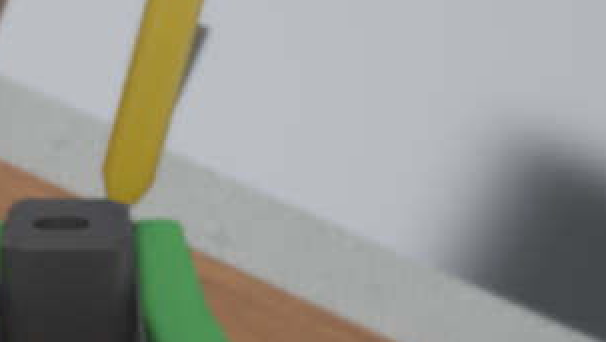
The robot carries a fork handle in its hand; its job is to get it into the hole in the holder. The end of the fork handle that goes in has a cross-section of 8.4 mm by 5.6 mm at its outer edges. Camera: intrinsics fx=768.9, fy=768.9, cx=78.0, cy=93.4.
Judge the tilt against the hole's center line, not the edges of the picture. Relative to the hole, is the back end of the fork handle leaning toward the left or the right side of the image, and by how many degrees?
Toward the right side, 14 degrees
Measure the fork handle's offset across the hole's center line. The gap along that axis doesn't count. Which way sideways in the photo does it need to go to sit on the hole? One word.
left
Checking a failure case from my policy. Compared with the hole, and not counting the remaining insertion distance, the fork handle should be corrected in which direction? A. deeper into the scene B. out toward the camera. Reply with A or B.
A
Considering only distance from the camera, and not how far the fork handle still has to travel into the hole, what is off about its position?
It is too close to the camera
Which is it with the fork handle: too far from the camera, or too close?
Too close to the camera, 6 mm.
